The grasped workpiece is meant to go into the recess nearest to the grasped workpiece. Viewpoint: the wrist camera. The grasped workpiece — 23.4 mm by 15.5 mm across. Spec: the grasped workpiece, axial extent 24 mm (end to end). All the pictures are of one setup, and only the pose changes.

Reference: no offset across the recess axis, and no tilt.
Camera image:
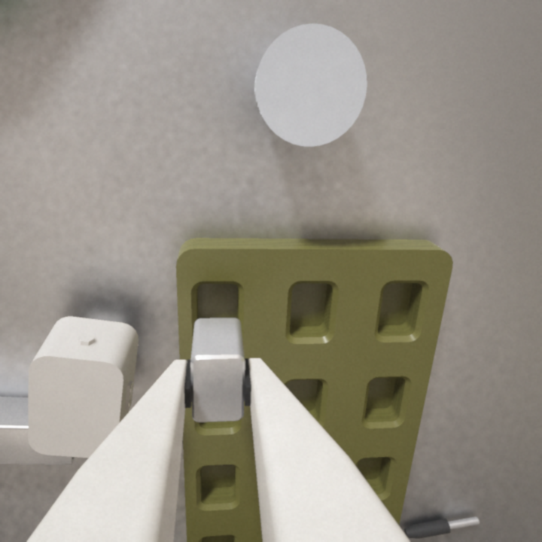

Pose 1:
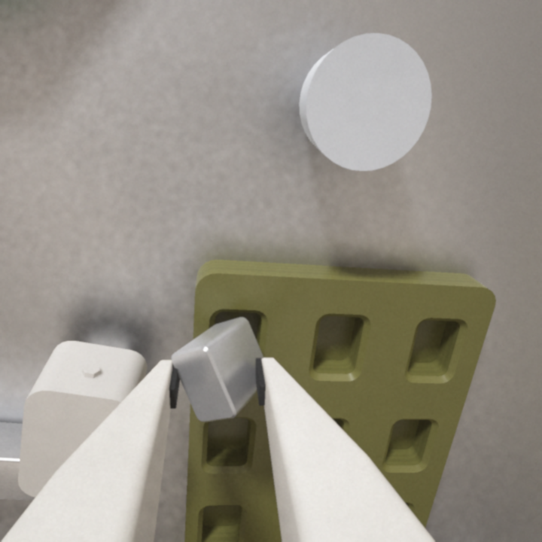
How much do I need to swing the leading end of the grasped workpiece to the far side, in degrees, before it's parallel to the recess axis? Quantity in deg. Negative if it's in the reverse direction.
-6
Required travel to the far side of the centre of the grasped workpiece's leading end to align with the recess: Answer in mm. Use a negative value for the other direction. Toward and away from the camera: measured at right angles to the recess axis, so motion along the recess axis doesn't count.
2
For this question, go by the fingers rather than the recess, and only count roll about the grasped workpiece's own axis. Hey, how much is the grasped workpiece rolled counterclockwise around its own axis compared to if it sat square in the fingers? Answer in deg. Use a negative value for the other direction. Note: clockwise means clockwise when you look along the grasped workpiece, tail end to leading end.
27
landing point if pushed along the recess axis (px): [241, 340]
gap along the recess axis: 7 mm

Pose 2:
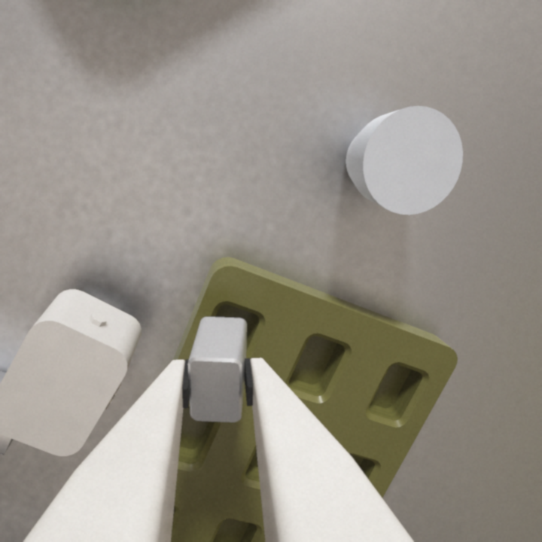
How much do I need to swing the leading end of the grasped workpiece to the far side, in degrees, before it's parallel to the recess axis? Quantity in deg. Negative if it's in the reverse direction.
7
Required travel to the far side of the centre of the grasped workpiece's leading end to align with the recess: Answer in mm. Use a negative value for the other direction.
5
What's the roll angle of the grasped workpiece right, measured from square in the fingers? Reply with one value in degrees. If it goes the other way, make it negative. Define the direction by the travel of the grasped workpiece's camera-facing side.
0
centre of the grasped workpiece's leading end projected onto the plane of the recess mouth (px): [221, 329]
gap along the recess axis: 15 mm

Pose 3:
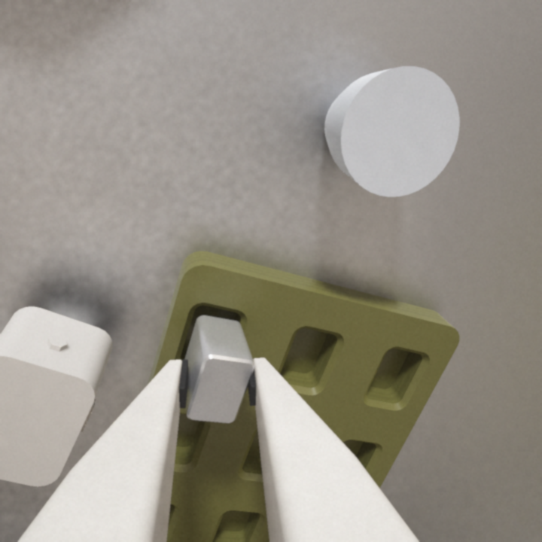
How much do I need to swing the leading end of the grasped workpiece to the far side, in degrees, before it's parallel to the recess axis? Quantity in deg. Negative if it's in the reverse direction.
1
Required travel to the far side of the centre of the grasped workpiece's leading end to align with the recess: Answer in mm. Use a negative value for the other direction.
0
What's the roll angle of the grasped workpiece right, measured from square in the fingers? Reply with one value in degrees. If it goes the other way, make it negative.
16
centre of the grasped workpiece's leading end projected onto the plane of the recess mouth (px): [210, 341]
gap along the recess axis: 3 mm

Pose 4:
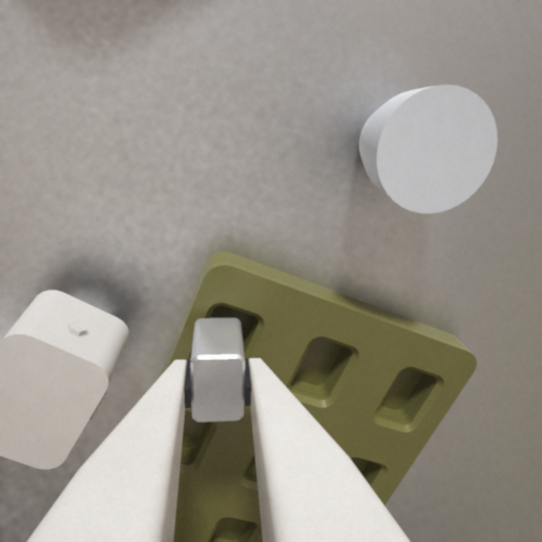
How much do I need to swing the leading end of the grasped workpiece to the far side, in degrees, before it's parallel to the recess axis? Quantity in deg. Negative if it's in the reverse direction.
0
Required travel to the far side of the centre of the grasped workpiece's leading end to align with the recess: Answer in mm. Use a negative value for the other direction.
0
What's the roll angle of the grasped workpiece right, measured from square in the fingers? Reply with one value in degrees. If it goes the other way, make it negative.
0
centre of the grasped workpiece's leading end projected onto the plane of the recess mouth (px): [217, 344]
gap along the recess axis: 2 mm

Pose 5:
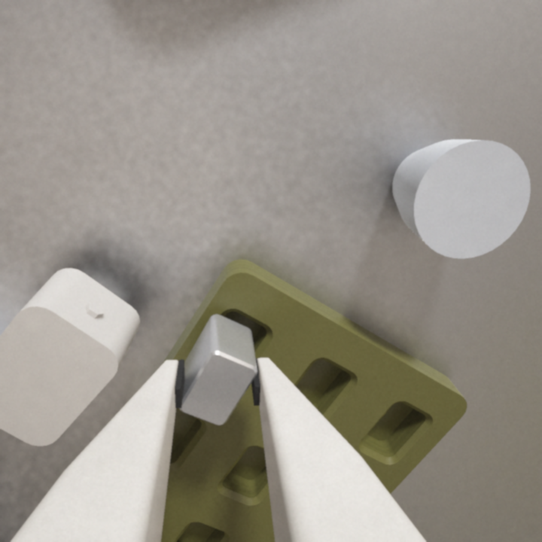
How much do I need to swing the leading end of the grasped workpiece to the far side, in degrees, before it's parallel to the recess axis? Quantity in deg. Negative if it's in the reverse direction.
1
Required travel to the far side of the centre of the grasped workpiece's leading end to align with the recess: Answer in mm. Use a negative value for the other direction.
2
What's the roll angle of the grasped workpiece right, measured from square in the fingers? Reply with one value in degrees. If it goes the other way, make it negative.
28
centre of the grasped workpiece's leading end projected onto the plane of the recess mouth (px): [218, 343]
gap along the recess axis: 3 mm
